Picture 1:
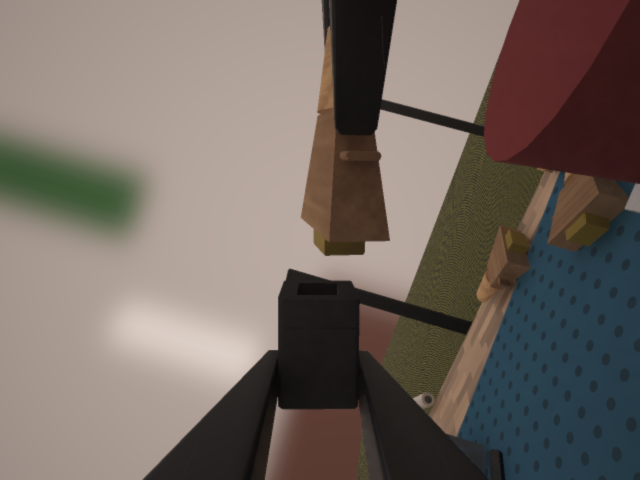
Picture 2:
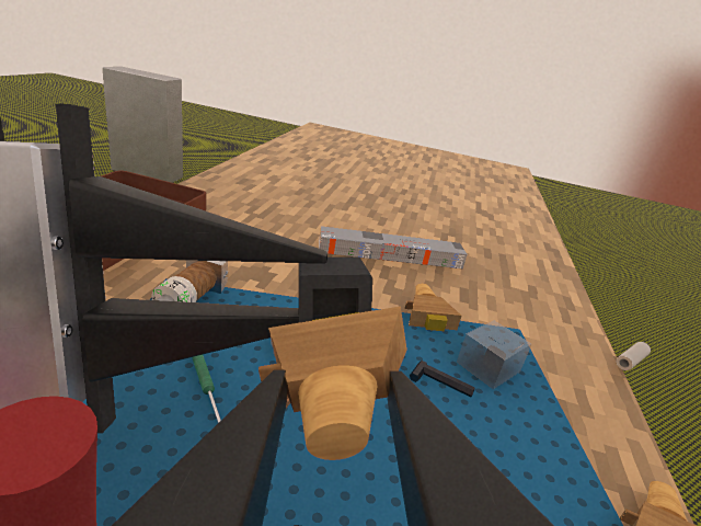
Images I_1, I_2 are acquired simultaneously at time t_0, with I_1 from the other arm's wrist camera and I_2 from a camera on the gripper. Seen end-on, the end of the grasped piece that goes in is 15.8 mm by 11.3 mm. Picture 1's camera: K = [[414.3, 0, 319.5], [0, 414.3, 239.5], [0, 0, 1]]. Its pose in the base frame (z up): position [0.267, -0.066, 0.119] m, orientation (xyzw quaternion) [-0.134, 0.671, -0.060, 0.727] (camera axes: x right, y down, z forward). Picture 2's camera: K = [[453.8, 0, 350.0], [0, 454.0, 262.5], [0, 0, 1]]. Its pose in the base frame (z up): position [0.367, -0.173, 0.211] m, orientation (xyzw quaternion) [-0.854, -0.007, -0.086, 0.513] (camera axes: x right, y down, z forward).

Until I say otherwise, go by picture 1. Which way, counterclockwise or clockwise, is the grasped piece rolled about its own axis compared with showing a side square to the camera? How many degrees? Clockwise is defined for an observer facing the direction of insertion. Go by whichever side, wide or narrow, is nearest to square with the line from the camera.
14 degrees counterclockwise

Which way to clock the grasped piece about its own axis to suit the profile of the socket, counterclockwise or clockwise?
clockwise

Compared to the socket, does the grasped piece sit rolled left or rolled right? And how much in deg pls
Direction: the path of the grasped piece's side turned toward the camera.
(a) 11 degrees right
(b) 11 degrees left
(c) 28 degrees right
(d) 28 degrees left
a

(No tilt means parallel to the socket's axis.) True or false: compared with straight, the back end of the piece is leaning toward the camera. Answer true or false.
true

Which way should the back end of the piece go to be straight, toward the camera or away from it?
Away from the camera, by 5°.

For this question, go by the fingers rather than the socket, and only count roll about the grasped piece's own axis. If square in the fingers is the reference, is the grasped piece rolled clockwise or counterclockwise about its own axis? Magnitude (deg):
11 degrees counterclockwise

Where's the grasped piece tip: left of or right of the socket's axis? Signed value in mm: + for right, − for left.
5.5

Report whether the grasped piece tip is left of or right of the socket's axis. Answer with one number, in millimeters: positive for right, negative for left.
5.5
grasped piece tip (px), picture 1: [337, 249]
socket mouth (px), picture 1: [318, 288]
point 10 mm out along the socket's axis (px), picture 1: [318, 254]
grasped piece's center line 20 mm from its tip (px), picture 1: [339, 179]
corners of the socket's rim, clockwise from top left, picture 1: [298, 283], [336, 283], [340, 295], [296, 295]
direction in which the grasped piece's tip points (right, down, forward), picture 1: [-0.02, 0.98, 0.19]
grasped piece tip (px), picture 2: [338, 331]
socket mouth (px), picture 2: [335, 304]
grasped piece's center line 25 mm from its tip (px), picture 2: [338, 365]
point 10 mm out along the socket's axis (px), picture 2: [338, 313]
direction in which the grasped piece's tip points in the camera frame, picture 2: [-0.02, -0.24, 0.97]
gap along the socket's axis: 11.5 mm
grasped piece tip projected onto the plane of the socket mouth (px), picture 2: [335, 319]
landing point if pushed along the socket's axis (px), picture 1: [337, 288]

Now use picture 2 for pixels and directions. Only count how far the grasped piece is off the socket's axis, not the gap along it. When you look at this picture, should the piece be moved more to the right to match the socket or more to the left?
right
